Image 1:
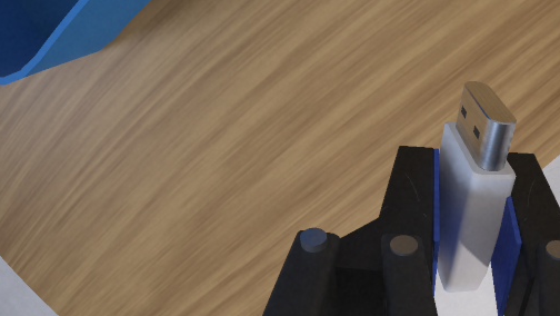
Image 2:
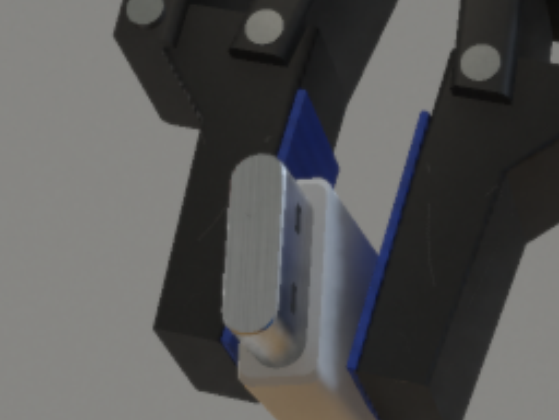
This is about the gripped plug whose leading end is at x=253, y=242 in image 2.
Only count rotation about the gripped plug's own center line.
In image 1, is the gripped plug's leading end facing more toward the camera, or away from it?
toward
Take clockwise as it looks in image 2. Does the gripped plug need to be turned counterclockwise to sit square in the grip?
no
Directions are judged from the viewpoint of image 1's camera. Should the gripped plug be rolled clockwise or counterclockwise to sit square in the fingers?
clockwise
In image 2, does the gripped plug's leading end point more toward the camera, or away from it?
toward
